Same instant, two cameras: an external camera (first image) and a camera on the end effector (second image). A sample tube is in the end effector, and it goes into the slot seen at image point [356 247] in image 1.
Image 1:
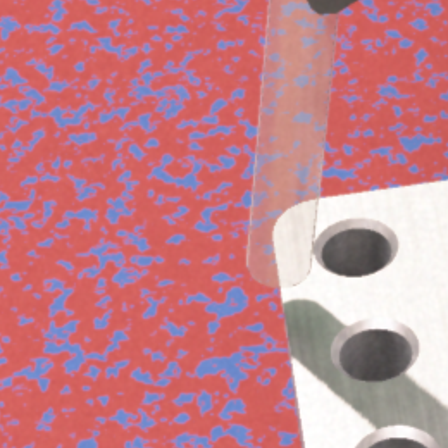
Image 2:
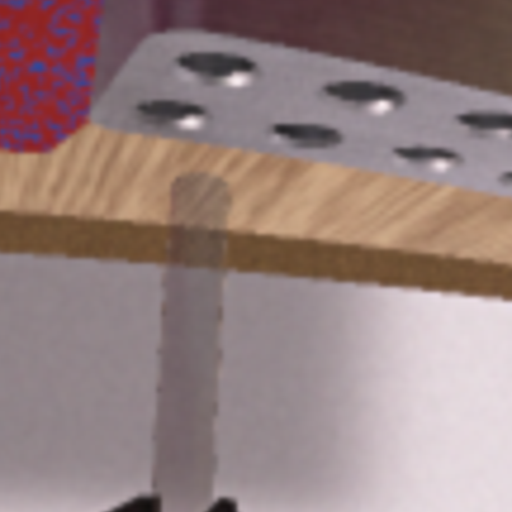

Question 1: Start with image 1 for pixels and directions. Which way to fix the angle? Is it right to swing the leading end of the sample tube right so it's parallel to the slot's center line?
Yes
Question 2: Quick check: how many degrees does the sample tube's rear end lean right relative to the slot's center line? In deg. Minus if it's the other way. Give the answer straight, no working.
9.9
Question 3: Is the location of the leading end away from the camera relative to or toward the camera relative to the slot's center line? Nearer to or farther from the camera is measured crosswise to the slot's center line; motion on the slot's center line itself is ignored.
Toward
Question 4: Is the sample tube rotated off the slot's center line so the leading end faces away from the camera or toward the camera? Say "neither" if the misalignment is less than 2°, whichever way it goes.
Toward
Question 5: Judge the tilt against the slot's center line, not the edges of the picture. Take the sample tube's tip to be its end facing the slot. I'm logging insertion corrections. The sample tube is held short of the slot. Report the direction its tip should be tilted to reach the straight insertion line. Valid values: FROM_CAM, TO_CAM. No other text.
FROM_CAM
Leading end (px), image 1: (278, 269)
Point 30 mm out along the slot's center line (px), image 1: (341, 109)
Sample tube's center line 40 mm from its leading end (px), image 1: (298, 66)
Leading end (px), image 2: (201, 184)
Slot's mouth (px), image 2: (171, 114)
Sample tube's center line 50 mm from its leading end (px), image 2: (184, 466)
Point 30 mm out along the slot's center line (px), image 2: (155, 295)
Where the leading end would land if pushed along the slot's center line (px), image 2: (205, 144)
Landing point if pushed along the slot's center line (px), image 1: (282, 301)
